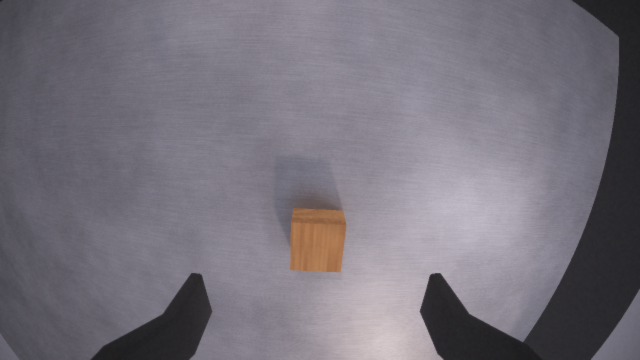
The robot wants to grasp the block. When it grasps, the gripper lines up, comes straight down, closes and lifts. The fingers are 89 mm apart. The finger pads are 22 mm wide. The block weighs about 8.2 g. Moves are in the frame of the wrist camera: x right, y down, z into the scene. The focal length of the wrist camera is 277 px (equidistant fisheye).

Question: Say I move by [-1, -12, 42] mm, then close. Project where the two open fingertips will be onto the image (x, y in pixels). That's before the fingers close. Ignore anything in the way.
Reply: [233, 243] and [397, 243]

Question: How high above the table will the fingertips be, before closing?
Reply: 13 mm

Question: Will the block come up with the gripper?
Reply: Yes
